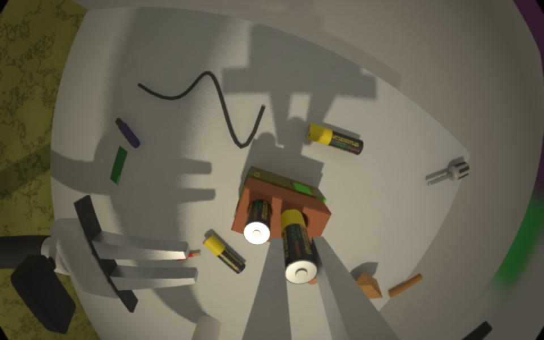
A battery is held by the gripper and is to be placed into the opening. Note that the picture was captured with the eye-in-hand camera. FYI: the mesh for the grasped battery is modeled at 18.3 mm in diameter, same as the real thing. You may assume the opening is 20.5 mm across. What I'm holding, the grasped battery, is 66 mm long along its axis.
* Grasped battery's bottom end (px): (291, 218)
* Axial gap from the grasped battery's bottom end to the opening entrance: 6.2 mm
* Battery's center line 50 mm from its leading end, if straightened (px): (299, 256)
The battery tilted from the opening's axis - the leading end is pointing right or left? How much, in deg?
Right, 0.5 degrees
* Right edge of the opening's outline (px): (308, 220)
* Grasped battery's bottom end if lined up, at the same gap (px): (298, 226)
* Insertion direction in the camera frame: [0.00, -0.21, 0.98]
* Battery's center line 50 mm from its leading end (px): (298, 256)
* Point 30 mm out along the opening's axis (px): (302, 241)
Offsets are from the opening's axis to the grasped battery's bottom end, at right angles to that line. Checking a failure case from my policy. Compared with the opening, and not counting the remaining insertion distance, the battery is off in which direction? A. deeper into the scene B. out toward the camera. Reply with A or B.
B
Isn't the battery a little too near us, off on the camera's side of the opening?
Yes
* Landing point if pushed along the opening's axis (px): (290, 215)
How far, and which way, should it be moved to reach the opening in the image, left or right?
3.9 mm right
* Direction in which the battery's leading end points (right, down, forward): [0.01, -0.21, 0.98]
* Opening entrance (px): (297, 222)
